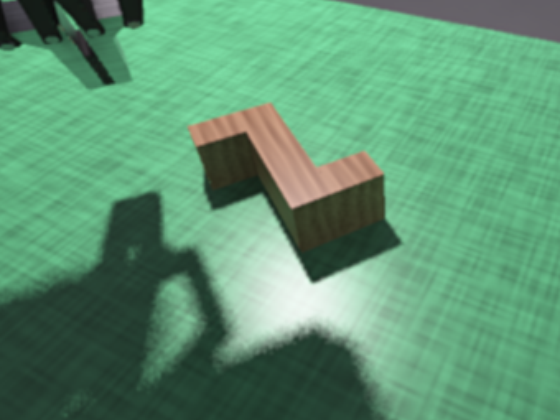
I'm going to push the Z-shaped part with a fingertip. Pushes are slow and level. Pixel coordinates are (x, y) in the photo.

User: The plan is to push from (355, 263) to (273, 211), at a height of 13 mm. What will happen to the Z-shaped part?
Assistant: It slides, and turns clockwise by about 10° (seen from above).
